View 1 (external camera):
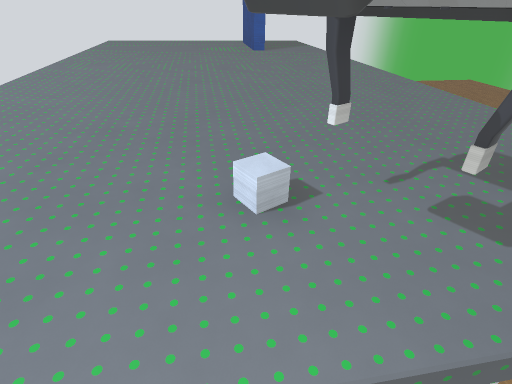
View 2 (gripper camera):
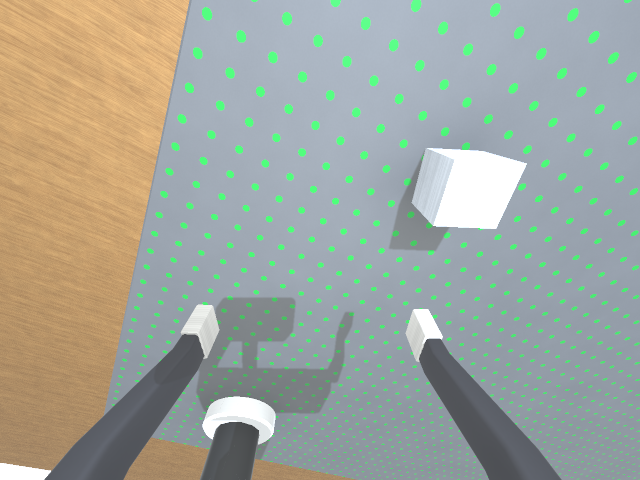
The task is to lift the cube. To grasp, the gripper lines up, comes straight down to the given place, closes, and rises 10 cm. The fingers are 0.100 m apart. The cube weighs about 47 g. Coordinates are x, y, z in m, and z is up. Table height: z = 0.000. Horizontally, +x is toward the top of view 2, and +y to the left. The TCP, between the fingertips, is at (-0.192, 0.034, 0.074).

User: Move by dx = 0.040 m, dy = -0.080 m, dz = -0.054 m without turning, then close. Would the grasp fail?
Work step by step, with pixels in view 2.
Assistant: Open fingertips: (361, 206) and (516, 210)
Their height above the table: 0.020 m
Way in: clear.
The fingers overlap it by 0.017 m from their tips.
Width at the pads: 0.037 m
Once gripped, the pads press on it head-on.
Weight: about 47 g
Center of mass: (459, 186), 0.015 m horizontally from the middle of where it's gripped
The pads can hold that.
Answer: No

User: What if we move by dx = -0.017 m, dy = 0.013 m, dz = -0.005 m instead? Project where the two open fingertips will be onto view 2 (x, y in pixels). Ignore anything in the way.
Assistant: (204, 331) and (378, 334)

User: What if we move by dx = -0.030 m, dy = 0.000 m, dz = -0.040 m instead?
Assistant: (246, 303) and (382, 305)

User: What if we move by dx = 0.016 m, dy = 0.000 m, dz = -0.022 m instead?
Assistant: (225, 267) and (401, 271)

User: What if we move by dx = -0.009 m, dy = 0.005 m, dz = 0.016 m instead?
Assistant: (197, 358) and (405, 361)

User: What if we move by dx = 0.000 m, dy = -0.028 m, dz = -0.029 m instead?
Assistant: (278, 281) and (437, 285)

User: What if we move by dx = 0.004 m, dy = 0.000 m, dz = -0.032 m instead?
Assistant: (234, 273) and (393, 276)
